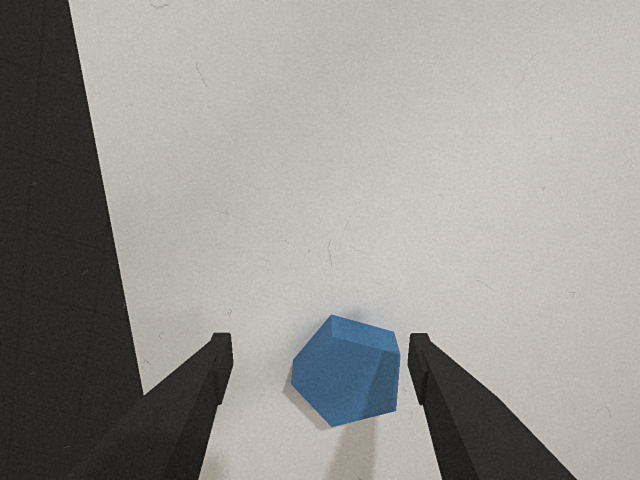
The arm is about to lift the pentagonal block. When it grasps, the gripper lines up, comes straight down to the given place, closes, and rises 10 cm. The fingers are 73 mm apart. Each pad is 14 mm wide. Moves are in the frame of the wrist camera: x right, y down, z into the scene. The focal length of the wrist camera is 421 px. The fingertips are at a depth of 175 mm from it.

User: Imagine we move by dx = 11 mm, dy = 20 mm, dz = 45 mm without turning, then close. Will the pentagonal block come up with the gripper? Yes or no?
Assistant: Yes

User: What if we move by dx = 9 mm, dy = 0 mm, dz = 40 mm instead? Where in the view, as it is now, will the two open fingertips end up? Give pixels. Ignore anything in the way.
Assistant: [266, 328] and [409, 328]
